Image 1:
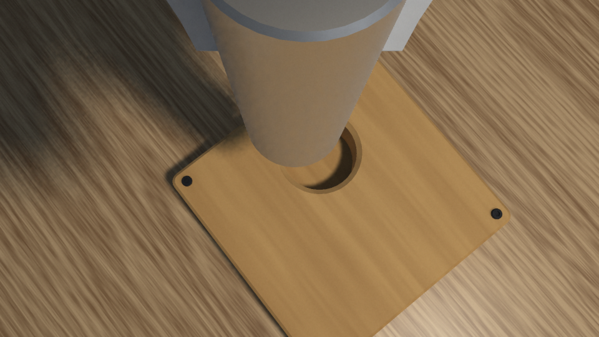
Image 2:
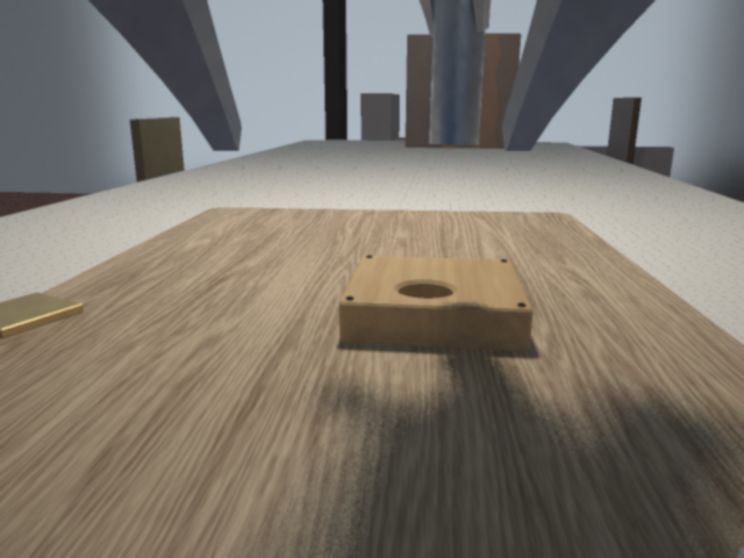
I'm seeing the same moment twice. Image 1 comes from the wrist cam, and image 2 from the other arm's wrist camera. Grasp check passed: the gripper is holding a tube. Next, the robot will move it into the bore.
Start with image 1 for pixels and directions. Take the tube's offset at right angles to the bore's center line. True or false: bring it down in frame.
False
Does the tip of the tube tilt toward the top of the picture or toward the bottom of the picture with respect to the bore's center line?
up
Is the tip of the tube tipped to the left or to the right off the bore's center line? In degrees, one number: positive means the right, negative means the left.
-1
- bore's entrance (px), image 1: (319, 151)
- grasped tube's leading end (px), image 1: (294, 119)
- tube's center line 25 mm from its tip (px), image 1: (296, 91)
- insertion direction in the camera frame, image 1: [0.00, 0.18, 0.98]
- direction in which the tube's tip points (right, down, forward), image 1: [-0.02, 0.14, 0.99]
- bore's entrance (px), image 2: (425, 288)
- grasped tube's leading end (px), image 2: (453, 144)
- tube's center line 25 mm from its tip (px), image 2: (456, 92)
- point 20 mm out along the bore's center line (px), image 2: (426, 253)
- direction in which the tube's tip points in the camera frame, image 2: [-0.01, 0.97, 0.25]
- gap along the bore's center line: 77 mm
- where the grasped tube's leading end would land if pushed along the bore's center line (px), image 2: (448, 289)
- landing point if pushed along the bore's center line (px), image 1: (296, 171)
